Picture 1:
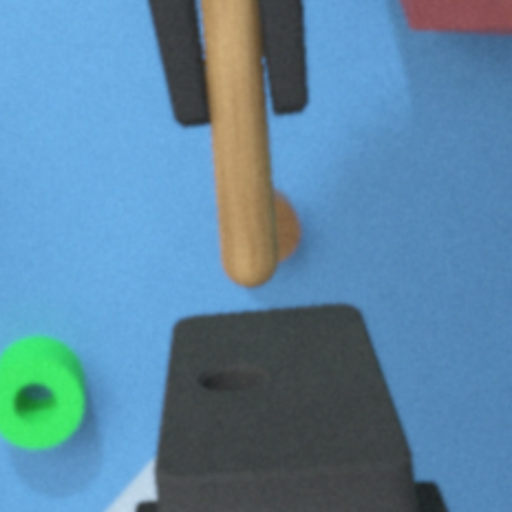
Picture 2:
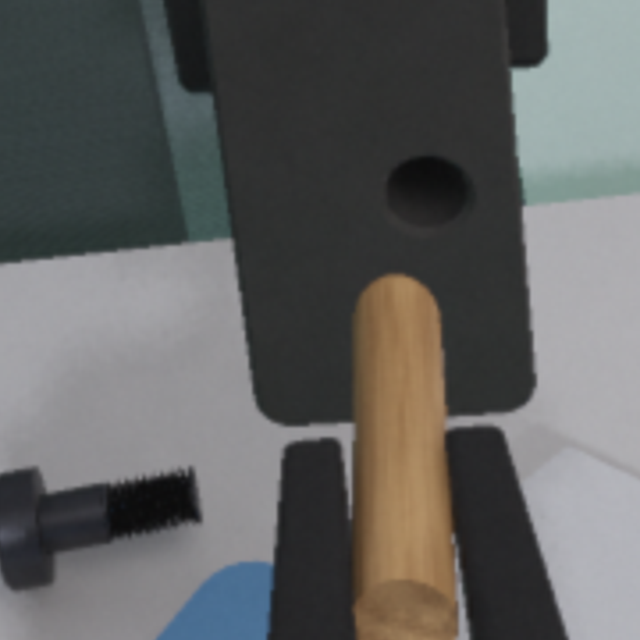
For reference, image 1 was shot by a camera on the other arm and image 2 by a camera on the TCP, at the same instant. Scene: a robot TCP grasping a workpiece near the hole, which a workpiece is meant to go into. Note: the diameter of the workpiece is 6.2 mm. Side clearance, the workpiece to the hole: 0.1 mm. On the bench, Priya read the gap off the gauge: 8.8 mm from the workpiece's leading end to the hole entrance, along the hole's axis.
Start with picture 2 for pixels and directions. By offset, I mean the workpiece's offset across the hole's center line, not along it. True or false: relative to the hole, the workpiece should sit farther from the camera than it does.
False
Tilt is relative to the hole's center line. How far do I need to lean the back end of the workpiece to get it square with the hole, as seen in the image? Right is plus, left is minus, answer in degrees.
2°
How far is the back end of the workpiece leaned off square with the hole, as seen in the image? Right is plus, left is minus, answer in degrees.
-2°
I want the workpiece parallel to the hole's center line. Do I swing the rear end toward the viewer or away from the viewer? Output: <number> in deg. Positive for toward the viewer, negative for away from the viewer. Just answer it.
-3
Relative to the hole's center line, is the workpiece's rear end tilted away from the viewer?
no
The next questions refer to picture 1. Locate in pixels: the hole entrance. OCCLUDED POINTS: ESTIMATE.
x=232, y=377
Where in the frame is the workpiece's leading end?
x=251, y=285
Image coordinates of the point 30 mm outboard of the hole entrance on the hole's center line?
x=201, y=96
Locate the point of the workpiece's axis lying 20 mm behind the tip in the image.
x=237, y=102
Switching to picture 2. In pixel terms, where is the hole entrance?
x=426, y=196
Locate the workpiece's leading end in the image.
x=396, y=295
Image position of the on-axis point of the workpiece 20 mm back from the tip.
x=401, y=480
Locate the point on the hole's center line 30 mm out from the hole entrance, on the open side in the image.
x=459, y=474
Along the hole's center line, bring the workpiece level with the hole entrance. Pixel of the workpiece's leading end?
x=390, y=224
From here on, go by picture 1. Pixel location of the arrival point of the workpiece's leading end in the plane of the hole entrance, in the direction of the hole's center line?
x=260, y=366
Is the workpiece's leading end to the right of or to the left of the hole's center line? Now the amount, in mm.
right, 3.1 mm
